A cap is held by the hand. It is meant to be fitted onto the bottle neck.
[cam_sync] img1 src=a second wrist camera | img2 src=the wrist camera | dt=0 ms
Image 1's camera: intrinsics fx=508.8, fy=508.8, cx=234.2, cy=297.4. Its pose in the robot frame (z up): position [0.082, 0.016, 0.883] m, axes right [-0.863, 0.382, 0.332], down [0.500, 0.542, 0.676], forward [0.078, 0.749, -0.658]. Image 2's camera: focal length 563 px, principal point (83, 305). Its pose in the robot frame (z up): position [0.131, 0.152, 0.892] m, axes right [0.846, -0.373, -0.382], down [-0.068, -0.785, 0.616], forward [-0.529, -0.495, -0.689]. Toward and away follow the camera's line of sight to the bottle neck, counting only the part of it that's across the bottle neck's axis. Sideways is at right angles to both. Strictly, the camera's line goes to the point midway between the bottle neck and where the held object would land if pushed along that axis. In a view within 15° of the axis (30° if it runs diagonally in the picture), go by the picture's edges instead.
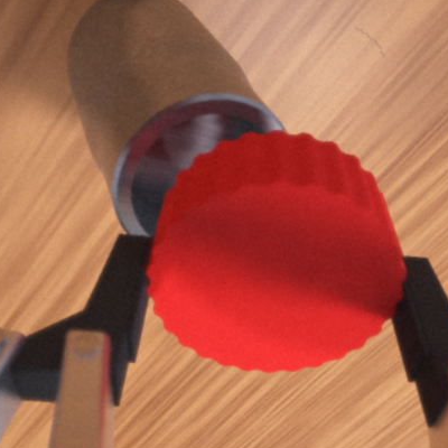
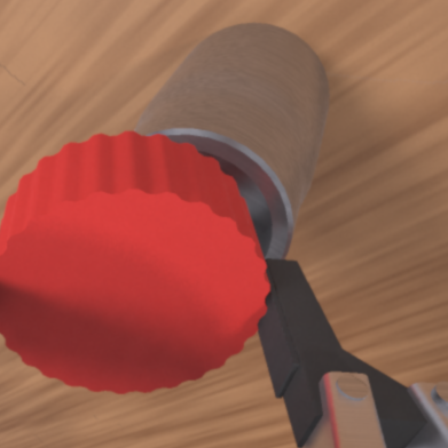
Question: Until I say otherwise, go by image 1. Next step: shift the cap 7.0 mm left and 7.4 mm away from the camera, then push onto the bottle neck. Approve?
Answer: Not yet. That move goes the wrong way. Swing the cap's rear end 18° right and 11° away from the camera, pivoting on its leading end. Shift the cap 7.0 mm left and 7.4 mm toward the camera. Then push it straight on.
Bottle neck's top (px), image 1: (208, 189)
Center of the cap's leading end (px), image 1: (271, 236)
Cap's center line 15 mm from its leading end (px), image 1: (273, 280)
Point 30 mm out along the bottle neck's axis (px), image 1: (252, 267)
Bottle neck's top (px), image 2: (187, 226)
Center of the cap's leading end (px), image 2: (123, 245)
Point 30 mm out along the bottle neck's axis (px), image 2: (147, 305)
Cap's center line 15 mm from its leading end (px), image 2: (125, 293)
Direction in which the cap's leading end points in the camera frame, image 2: [0.03, -0.69, 0.72]
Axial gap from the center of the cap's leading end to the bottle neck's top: 17.8 mm
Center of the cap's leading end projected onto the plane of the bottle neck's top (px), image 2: (149, 204)
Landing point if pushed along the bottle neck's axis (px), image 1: (245, 194)

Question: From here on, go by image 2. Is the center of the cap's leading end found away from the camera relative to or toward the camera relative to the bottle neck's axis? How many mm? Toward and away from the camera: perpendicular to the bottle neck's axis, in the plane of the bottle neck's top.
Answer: Toward, 0.5 mm
